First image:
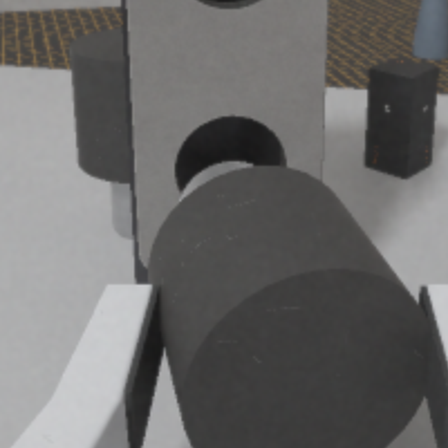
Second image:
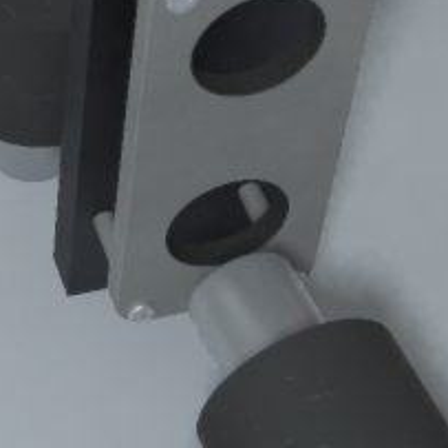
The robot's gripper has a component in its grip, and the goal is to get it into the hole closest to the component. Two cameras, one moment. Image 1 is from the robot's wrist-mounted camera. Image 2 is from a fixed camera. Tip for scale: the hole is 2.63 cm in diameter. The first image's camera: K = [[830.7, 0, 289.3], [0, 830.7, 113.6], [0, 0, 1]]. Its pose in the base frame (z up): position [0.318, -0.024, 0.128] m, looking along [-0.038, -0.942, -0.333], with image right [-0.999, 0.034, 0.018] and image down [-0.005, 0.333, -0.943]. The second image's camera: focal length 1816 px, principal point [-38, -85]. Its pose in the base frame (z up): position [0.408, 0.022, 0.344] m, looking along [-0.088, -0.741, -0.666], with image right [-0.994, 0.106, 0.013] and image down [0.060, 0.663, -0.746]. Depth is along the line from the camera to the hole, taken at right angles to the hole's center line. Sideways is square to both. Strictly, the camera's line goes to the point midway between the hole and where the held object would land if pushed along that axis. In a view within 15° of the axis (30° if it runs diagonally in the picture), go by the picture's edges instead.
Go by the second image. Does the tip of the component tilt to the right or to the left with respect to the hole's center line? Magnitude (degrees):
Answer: left, 5°
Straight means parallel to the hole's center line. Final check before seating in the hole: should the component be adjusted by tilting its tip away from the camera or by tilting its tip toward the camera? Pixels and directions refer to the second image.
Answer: It should be adjusted by tilting its tip 4° away from the camera.
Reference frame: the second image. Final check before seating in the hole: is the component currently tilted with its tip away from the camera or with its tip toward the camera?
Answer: It is tilted with its tip 4° toward the camera.
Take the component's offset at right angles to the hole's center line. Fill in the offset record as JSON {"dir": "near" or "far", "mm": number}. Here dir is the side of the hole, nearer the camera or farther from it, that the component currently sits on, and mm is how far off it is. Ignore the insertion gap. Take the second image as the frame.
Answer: {"dir": "far", "mm": 2.3}
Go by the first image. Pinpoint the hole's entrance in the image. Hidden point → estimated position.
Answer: [231, 168]
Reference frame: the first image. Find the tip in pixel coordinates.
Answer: [227, 206]
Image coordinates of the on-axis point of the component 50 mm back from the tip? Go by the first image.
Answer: [291, 338]
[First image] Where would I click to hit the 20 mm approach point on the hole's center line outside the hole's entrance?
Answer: [242, 204]
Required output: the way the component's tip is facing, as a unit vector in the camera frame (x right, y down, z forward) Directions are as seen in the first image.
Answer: [-0.28, -0.36, 0.89]
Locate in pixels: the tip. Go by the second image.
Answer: [238, 287]
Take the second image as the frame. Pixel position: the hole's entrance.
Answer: [227, 224]
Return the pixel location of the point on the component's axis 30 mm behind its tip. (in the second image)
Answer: [309, 412]
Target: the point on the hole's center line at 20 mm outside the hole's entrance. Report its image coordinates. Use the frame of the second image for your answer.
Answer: [263, 302]
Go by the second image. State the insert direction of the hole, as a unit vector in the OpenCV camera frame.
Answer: [-0.25, -0.65, 0.72]
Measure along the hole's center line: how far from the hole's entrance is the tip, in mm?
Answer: 13.2 mm
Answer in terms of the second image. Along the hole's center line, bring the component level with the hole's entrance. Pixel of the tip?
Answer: [214, 236]
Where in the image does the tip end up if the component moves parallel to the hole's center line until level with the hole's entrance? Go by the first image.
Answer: [221, 182]
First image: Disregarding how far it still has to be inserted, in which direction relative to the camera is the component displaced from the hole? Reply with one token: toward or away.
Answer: away
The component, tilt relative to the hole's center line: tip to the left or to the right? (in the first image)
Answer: left
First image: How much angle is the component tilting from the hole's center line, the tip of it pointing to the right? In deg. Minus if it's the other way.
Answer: -5
